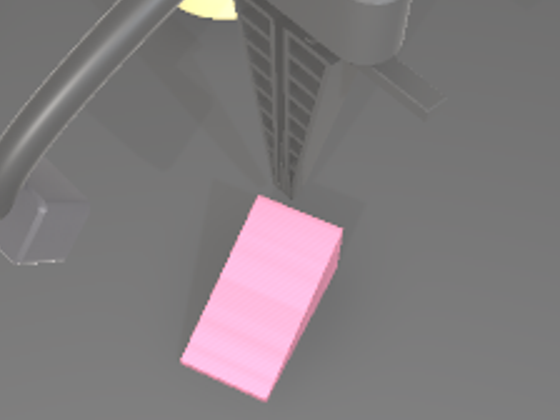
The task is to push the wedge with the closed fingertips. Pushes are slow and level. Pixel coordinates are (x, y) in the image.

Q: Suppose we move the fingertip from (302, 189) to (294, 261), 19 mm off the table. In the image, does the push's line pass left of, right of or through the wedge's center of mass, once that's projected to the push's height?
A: Right of it

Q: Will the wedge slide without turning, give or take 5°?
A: No.
